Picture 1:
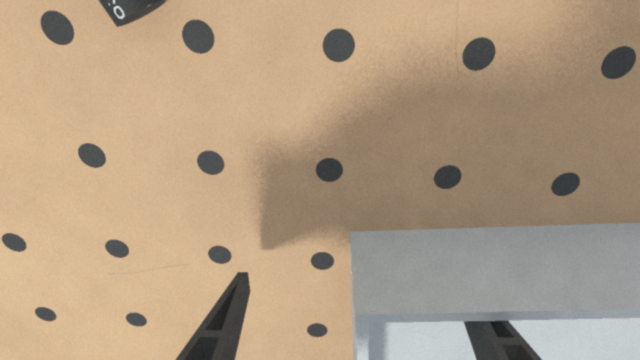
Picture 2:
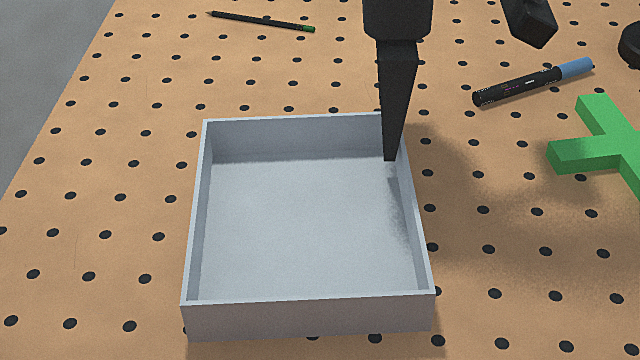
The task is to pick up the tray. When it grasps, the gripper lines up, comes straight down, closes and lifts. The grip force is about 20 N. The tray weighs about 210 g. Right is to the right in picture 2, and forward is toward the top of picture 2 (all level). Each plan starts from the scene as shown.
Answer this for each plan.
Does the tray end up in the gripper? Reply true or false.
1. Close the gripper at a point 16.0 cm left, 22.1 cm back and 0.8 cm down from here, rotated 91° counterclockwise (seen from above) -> false
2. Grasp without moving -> true
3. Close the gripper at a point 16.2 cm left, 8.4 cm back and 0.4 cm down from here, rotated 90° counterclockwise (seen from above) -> true
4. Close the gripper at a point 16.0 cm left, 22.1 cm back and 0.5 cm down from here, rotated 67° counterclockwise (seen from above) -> false
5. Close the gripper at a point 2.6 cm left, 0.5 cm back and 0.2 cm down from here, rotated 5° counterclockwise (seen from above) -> true
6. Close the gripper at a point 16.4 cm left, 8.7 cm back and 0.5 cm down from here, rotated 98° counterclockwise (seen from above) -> true
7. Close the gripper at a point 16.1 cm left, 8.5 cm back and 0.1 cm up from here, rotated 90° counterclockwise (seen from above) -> true
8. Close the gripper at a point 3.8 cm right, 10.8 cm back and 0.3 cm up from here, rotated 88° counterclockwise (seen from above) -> true
